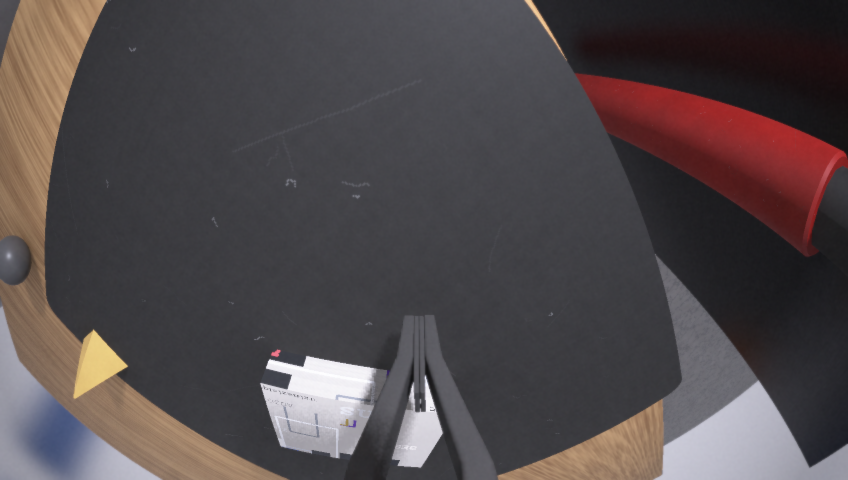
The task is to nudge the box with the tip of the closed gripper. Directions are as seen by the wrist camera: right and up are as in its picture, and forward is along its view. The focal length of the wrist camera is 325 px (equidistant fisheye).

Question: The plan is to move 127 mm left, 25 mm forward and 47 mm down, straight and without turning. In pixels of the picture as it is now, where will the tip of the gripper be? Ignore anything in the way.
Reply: (217, 376)

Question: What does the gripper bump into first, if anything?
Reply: The box

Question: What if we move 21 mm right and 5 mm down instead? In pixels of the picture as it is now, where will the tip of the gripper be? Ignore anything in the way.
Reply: (467, 337)
